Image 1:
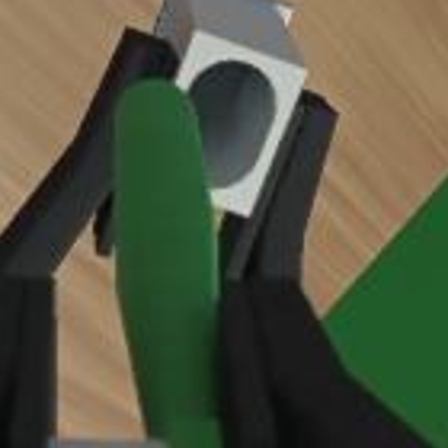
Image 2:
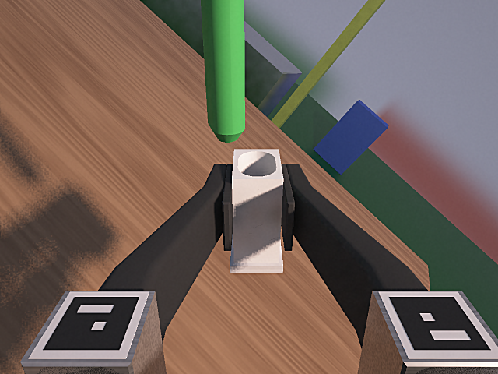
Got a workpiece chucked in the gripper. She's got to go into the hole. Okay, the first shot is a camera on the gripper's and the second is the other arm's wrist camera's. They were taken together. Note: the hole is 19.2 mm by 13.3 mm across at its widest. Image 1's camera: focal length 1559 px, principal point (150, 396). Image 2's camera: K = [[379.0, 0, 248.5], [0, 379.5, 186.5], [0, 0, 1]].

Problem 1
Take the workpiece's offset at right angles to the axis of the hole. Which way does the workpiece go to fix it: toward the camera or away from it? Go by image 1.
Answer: Away from the camera, 4.0 mm.
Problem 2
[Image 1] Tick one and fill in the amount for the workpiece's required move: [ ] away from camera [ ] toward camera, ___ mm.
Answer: Away from camera, 4.0 mm
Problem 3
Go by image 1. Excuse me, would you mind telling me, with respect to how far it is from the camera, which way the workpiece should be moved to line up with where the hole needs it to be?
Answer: Farther from the camera
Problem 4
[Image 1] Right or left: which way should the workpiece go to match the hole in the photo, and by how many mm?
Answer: Right, 9.6 mm
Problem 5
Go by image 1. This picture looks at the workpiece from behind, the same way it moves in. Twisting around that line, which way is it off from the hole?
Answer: Counterclockwise.
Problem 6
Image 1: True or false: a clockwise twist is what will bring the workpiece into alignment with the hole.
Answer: True
